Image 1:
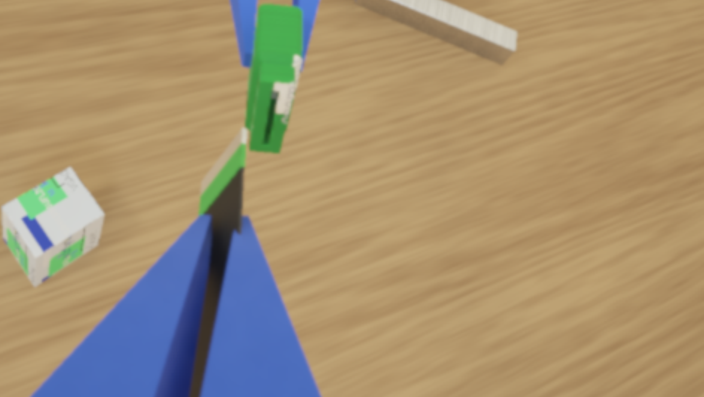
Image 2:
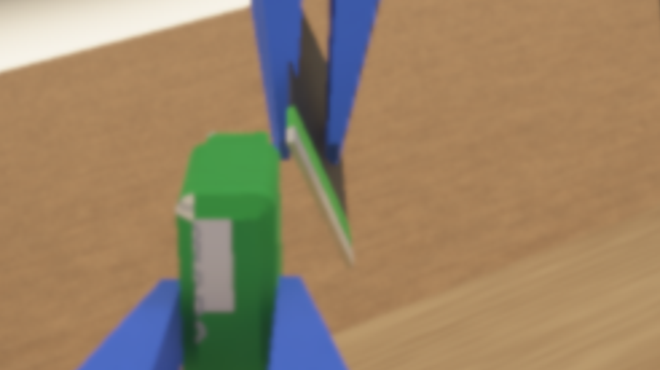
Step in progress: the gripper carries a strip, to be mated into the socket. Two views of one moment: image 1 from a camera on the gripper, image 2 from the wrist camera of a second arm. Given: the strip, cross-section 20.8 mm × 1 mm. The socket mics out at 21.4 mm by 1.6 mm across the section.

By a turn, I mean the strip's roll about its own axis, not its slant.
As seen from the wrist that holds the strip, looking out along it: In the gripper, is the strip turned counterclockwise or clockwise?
clockwise

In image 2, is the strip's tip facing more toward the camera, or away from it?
toward

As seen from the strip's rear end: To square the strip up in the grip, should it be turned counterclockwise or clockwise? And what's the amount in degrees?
counterclockwise, 28 deg

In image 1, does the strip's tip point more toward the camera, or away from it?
away
